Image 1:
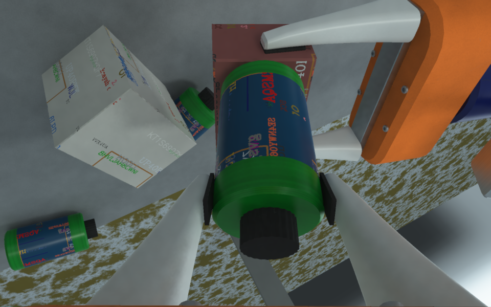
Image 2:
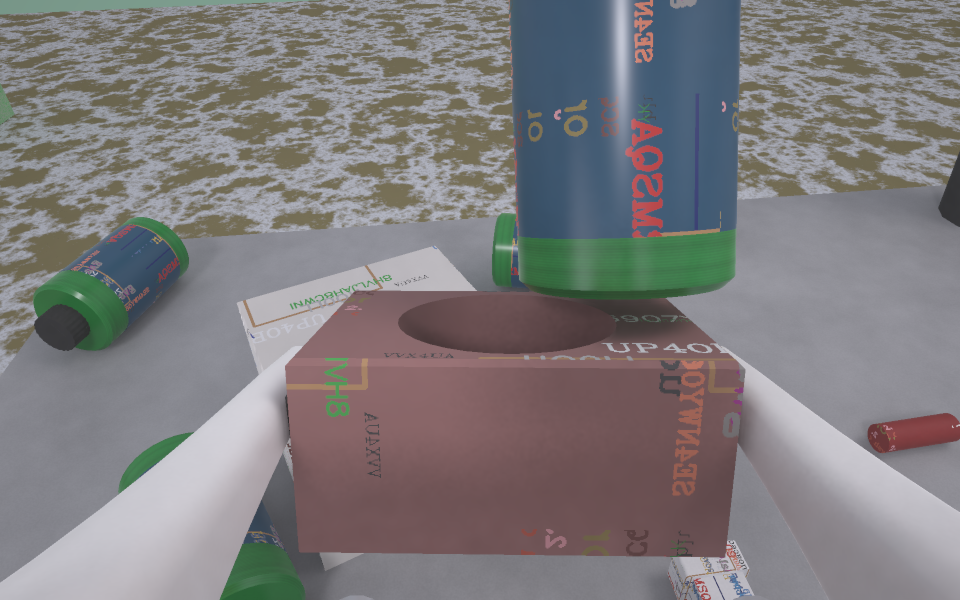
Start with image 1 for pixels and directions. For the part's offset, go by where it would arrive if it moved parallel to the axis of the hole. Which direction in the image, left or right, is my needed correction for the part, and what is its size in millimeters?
Left, 3.5 mm
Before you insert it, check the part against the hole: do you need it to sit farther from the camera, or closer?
Farther
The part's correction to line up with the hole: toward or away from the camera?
Away
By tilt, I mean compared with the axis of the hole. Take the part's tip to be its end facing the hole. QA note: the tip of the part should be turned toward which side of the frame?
Left
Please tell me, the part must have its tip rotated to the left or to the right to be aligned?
To the left.
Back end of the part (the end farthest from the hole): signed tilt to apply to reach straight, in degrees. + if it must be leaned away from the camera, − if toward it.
-2°
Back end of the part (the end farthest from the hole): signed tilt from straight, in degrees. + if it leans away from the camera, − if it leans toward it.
2°
